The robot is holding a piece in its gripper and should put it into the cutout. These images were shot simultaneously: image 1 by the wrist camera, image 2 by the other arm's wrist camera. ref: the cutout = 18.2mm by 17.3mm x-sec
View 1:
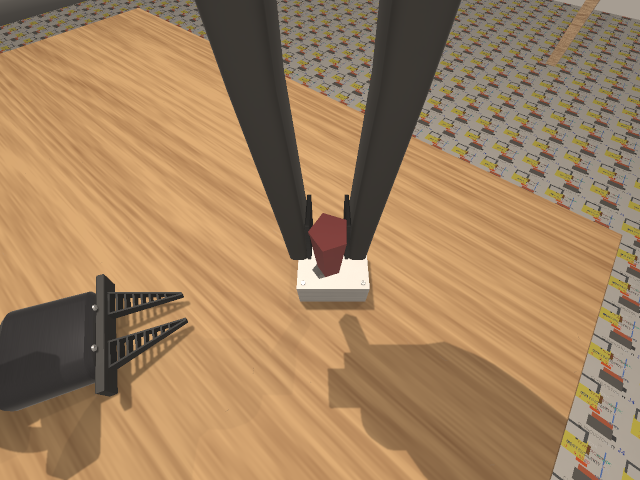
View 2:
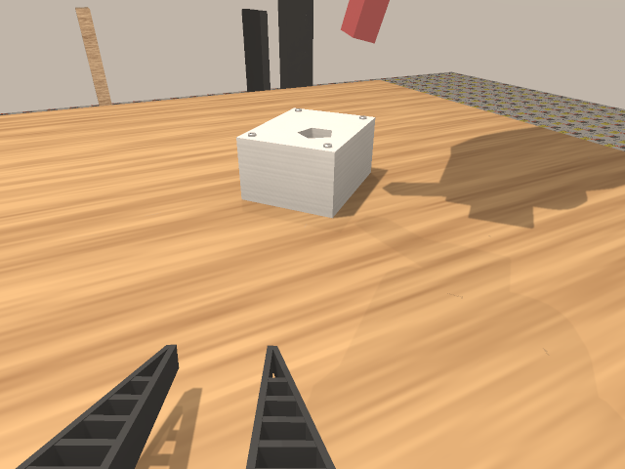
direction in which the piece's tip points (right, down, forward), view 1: [0.01, 0.25, 0.97]
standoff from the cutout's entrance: 0.044 m
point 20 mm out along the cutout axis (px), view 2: (316, 91)
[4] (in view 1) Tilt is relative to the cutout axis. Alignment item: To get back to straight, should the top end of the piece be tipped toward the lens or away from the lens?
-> The top end should be tipped 17° away from the lens.
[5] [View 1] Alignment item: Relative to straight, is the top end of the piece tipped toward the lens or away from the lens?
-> The top end is tipped 17° toward the lens.
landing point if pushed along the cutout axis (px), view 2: (353, 134)
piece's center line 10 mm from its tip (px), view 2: (367, 11)
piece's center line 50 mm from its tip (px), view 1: (329, 251)
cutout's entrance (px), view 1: (322, 269)
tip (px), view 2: (359, 36)
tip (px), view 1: (329, 266)
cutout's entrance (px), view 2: (316, 133)
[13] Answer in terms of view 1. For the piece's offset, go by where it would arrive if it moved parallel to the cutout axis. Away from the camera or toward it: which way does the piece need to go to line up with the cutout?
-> away
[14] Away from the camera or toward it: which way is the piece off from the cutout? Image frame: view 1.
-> toward
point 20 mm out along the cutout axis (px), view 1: (322, 259)
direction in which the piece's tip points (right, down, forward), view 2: [-0.27, 0.76, 0.59]
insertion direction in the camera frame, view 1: [0.00, 0.52, 0.85]
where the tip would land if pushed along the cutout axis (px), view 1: (329, 288)
